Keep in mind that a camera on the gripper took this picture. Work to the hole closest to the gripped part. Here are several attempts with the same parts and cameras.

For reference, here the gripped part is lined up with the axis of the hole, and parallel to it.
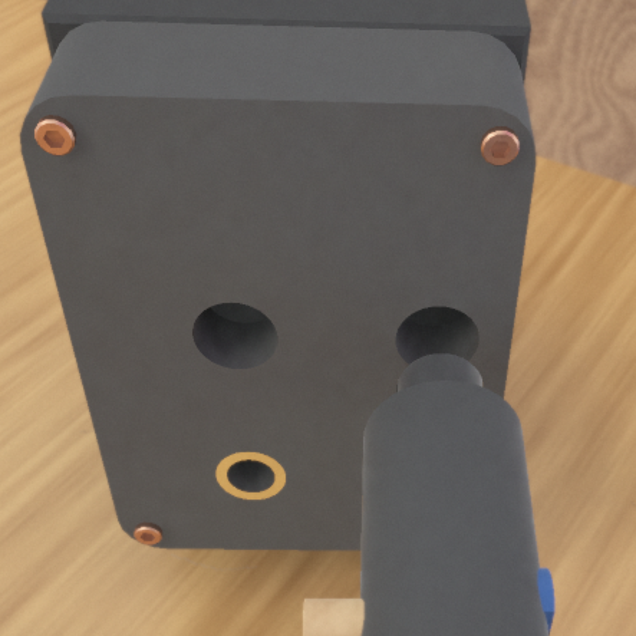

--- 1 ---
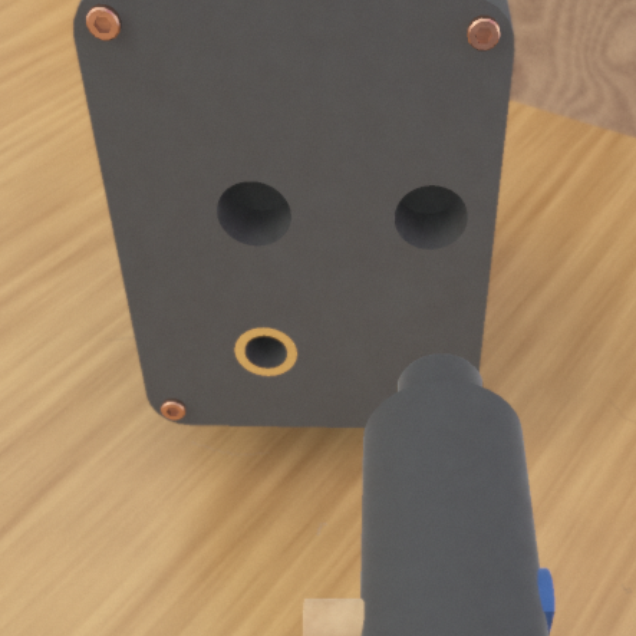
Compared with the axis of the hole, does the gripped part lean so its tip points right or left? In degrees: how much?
Left, 0.1°
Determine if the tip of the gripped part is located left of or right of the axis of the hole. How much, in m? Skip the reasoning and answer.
0.000 m
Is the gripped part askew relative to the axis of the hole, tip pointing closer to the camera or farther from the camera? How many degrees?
0.0°
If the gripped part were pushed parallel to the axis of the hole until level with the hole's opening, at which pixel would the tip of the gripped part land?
(431, 218)
